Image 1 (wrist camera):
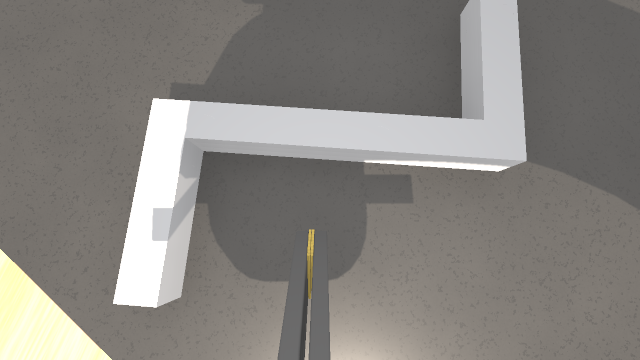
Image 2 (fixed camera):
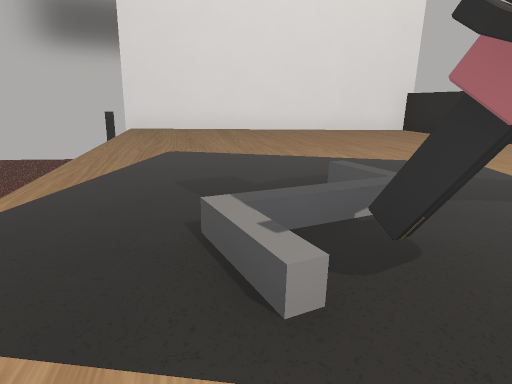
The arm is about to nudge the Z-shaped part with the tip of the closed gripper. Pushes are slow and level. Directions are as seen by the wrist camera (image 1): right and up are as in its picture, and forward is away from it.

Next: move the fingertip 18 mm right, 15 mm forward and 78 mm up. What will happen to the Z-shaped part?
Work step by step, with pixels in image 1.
The push goes from (312, 249) to (353, 66).
In image 1, it goes mostly up.
The center of mass is at (333, 136).
The push's line passes through the center of mass.
Pushing up, through the center of mass, slides it with almost no turn.
Answer: It slides along with almost no turn.

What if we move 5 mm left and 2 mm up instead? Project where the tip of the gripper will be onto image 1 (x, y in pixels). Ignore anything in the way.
(300, 243)

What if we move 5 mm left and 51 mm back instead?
(282, 305)

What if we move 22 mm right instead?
(366, 250)

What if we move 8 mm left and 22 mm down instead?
(291, 304)

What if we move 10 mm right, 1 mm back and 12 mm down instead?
(338, 281)
